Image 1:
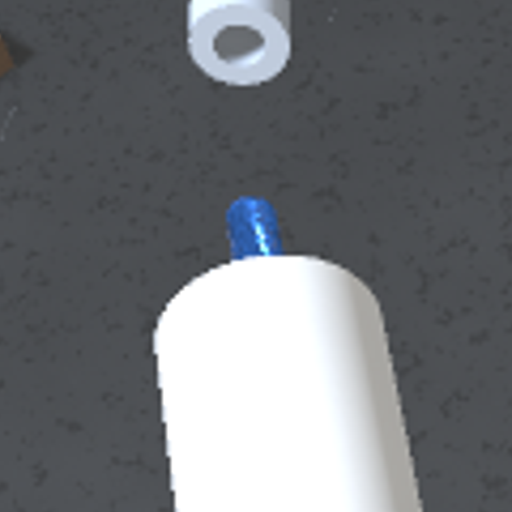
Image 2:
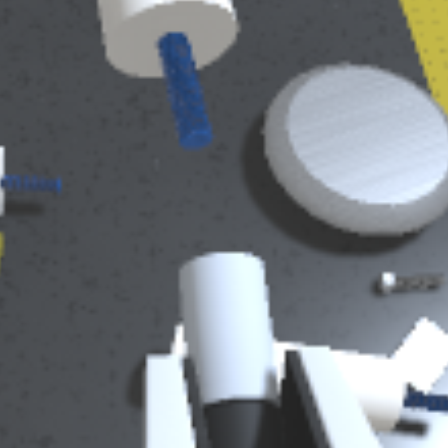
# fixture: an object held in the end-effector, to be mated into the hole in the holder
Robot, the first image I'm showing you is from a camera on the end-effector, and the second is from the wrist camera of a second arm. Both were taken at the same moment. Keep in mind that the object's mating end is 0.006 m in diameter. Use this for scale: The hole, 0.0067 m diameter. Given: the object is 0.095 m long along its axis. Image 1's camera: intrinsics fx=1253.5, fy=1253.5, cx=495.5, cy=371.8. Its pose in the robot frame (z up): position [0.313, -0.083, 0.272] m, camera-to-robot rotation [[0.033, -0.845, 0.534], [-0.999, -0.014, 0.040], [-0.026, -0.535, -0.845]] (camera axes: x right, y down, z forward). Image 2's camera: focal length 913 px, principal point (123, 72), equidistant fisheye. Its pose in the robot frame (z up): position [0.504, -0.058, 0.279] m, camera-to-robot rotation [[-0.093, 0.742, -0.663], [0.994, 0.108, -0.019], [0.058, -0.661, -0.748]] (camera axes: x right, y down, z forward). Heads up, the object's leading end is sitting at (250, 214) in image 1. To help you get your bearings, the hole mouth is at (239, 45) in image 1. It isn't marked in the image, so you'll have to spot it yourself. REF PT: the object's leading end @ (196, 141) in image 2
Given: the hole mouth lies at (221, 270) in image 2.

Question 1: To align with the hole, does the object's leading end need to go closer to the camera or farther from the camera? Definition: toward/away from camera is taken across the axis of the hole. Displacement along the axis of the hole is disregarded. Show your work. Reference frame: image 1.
Image 1: tip at (250, 214), hole at (239, 45)
Image 2: tip at (196, 141), hole at (221, 270)
Let g be the gap along the axis, d the offset away from image 1's camera, and s the offset to the right in image 1
s ≈ 1.7 mm
In image 1 it looks 19.6 mm out along the axis: 0.62 g + 0.78 d - 0.01 s = 19.6
In image 2 it looks 22.3 mm out along the axis: 0.91 g - 0.41 d = 22.3
Solving: g = 26.4 mm, d = 4.2 mm
Final answer: Closer
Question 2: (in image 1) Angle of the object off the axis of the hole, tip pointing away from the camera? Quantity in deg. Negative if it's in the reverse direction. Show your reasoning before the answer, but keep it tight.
Tip at (250, 214)
30 mm back along its center line: (281, 399)
If it were straight, that would be at (248, 418)
The difference has a component of 16.8 px closer to the camera
At about 5.51 px/mm, that's 16.8 / 5.51 = 3.0 mm
Its back end leans asin(3.0 / 30) = 6° that way, so its tip points farther from the camera
Final answer: 6
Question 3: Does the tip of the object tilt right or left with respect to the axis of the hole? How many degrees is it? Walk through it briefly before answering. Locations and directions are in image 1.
Tip at (250, 214)
30 mm back along its center line: (281, 399)
If it were straight, that would be at (248, 418)
The difference has a component of 32.3 px right
At about 9.62 px/mm, that's 32.3 / 9.62 = 3.4 mm
Its back end leans asin(3.4 / 30) = 7° that way, so its tip points left
Final answer: Left, 7°
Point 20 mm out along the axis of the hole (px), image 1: (237, 152)
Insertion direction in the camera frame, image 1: [-0.11, -0.80, 0.59]
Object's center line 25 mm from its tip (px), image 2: (168, 23)
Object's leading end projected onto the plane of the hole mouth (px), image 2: (211, 282)
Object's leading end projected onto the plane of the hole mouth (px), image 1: (252, 71)
